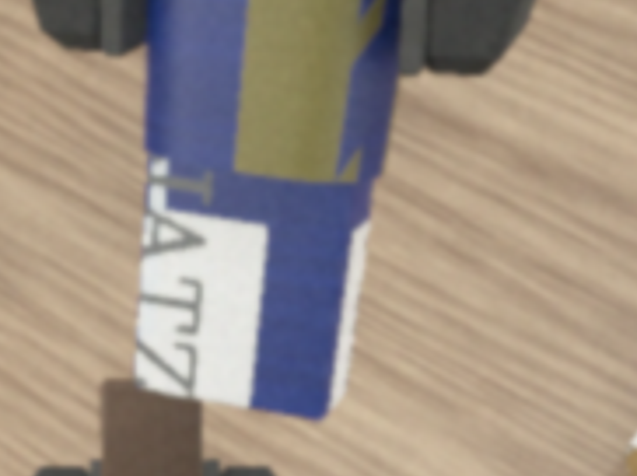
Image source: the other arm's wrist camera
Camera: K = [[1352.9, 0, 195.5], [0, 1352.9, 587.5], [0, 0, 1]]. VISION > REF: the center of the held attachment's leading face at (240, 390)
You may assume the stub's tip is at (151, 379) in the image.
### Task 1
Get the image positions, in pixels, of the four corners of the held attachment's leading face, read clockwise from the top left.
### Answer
(131, 387), (166, 358), (347, 392), (322, 424)

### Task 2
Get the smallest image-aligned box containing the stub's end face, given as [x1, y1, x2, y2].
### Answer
[99, 377, 202, 382]

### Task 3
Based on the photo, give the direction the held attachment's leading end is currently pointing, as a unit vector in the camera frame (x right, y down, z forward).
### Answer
[-0.08, 0.88, 0.46]

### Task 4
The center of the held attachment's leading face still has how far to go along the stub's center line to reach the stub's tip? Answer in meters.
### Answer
0.0011 m

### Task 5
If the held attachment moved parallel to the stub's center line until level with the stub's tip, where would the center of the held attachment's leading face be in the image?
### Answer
(240, 403)

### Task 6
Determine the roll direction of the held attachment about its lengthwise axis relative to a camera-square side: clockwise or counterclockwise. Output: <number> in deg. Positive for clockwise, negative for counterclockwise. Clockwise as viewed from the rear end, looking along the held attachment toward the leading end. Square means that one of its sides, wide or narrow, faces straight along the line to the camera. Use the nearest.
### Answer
15

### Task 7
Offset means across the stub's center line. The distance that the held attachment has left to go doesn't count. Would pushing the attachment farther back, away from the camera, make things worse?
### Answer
No

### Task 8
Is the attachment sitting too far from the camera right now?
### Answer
No

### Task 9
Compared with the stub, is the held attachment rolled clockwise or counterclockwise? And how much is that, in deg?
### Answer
Clockwise, 19 degrees

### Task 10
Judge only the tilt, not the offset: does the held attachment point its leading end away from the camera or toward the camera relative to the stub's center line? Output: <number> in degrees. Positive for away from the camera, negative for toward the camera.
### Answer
5

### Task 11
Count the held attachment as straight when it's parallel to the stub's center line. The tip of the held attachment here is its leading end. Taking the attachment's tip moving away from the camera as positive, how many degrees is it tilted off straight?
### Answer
5°

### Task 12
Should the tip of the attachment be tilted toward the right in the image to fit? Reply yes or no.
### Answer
yes

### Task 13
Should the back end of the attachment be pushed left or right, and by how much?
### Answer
Left, 5°

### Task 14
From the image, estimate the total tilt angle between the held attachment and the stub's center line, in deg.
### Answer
7 degrees
